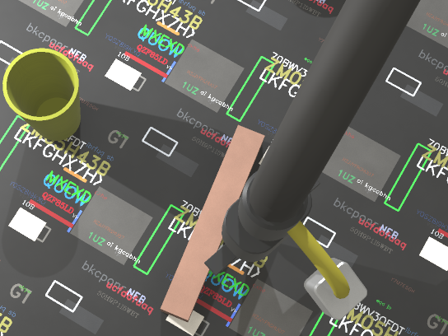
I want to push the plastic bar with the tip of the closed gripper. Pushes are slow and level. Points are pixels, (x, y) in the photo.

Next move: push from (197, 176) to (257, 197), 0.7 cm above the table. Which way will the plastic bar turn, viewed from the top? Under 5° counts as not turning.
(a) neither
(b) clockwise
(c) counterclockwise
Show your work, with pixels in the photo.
In the photo, it goes mostly right.
The center of mass is at (213, 223).
The push's line passes above the center of mass.
Pushing right, above the center of mass, turns it clockwise.
Answer: b
